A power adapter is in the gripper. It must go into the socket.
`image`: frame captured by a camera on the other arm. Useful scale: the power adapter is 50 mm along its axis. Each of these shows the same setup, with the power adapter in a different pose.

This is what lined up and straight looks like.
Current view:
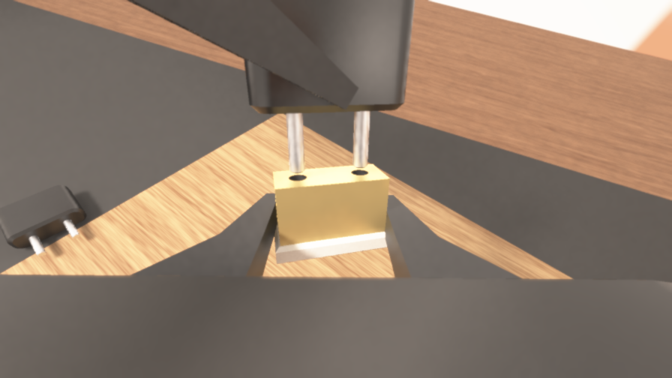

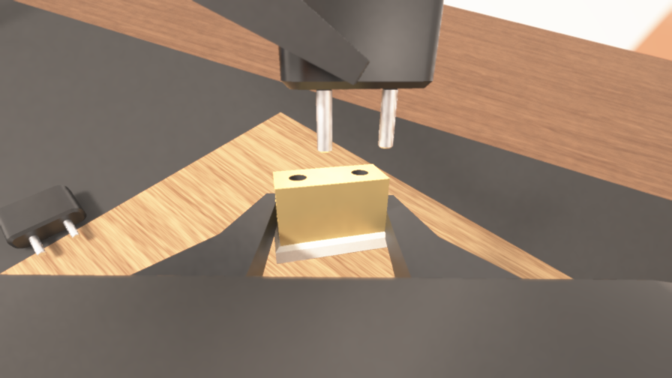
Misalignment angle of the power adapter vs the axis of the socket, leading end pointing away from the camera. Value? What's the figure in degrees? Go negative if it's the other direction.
0
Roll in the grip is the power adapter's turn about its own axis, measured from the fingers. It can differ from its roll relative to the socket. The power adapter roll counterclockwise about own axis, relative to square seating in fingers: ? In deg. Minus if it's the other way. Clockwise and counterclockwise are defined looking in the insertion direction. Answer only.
+24
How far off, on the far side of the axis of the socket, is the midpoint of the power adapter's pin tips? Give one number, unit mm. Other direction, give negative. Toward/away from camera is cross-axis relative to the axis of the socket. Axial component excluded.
+2.9
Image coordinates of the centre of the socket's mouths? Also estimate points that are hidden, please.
x=329, y=175
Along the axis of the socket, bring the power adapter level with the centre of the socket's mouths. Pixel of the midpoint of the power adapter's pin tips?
x=355, y=172
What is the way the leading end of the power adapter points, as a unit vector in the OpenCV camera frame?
[0.00, 0.92, 0.40]
